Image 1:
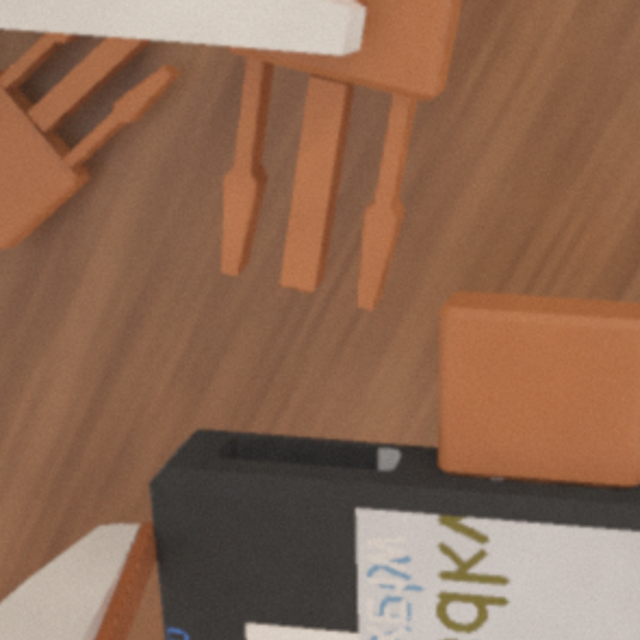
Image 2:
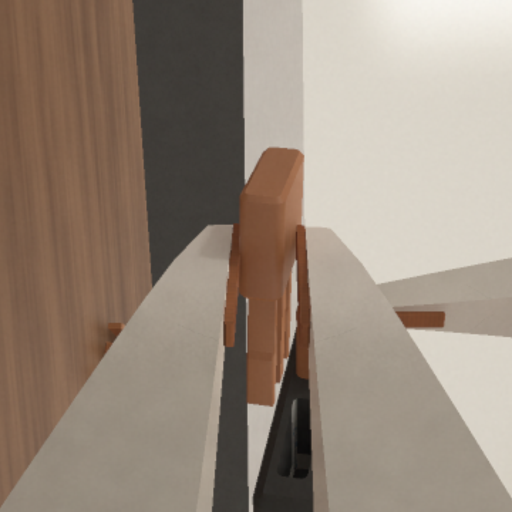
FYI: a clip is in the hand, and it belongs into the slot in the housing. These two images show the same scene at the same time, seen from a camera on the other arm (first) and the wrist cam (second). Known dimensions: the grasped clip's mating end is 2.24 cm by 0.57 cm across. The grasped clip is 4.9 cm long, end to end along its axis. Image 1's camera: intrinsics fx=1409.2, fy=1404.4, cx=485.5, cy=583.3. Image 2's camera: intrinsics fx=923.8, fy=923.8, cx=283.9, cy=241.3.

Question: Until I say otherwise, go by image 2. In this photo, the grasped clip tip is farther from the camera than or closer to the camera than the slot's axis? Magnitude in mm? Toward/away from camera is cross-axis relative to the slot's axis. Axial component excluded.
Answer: 0.7 mm closer
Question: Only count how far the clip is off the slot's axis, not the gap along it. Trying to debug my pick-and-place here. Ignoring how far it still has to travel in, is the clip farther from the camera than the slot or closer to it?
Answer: Closer
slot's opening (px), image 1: x=310, y=453
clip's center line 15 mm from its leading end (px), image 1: x=319, y=170
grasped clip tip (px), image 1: x=301, y=284
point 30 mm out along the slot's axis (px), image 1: x=301, y=228
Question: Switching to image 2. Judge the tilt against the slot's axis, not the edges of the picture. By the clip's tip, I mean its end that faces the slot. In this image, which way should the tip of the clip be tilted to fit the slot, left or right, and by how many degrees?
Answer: Right, 2 degrees
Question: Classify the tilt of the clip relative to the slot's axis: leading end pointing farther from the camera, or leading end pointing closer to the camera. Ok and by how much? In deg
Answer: 11° closer
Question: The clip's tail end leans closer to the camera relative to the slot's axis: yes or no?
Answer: no
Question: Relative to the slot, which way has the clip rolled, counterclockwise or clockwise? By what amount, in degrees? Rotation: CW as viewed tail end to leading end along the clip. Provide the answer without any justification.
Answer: 1° counterclockwise
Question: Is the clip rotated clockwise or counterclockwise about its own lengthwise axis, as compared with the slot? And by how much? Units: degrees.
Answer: 1° counterclockwise
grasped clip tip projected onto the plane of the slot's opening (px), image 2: x=270, y=439
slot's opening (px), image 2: x=300, y=436
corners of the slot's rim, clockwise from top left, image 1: x=230, y=436, x=403, y=450, x=393, y=471, x=214, y=457
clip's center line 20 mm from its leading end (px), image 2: x=270, y=299
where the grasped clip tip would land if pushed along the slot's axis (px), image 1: x=307, y=433
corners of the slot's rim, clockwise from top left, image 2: x=294, y=397, x=323, y=401, x=307, y=479, x=275, y=475
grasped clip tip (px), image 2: x=268, y=377
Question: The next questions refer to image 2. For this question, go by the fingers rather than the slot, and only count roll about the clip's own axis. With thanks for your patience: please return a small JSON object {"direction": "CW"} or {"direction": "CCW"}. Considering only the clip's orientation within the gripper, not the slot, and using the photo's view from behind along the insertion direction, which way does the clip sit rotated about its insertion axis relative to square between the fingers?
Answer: {"direction": "CW"}
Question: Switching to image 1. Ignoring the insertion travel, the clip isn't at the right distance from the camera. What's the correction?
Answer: Bring it closer to the camera.
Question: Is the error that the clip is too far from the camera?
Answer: Yes
